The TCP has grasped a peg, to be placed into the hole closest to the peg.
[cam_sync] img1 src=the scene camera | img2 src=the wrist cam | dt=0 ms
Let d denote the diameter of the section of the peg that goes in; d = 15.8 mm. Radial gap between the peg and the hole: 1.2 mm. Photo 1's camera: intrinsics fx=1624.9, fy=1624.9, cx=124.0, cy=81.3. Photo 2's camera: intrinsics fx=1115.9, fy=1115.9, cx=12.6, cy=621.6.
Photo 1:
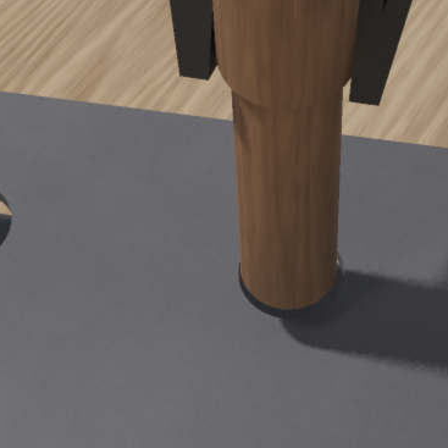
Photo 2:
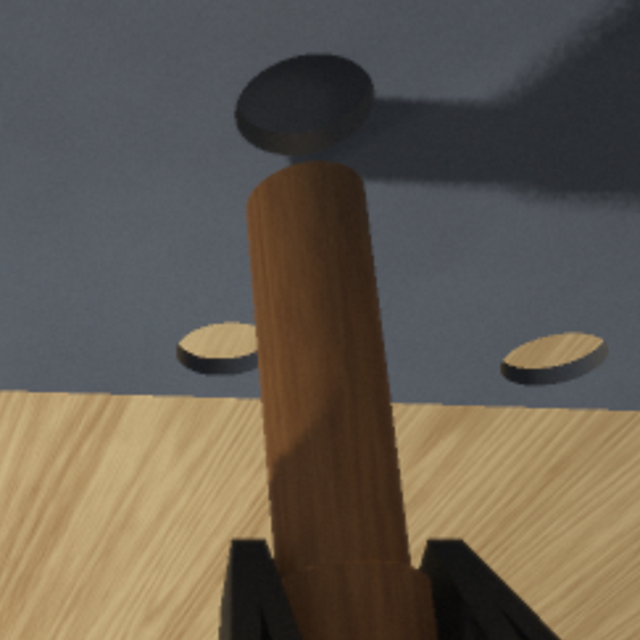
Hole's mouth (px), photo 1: [291, 272]
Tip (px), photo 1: [288, 267]
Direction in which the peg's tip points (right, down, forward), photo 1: [0.08, 0.61, 0.79]
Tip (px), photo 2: [304, 202]
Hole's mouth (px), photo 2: [303, 107]
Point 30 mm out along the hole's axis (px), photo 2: [313, 299]
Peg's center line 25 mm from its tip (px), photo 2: [321, 362]
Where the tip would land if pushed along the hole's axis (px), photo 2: [301, 137]
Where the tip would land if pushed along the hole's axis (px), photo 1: [291, 300]
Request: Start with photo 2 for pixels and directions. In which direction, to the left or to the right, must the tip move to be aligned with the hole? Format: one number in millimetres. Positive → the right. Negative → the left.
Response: +0.5
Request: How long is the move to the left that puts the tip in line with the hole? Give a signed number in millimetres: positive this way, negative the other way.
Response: -0.5
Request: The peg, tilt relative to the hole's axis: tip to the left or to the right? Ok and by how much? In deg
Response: 2° left
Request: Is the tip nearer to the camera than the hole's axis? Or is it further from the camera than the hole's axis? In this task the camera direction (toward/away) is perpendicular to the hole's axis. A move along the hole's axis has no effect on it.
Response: Further
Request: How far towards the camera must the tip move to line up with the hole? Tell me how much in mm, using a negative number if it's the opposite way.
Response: +5.6
